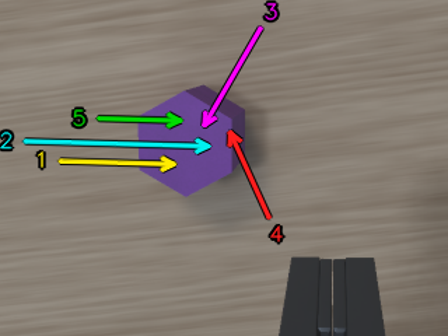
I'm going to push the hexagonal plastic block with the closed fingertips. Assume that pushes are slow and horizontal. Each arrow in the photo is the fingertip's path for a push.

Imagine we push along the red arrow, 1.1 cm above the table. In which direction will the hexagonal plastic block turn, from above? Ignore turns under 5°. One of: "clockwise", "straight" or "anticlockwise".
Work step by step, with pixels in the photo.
The push goes from [268, 217] to [230, 132].
In the photo, it goes mostly up.
The center of mass is at [195, 137].
The push's line passes right of the center of mass.
Pushing up, right of the center of mass, turns it counterclockwise.
Answer: anticlockwise
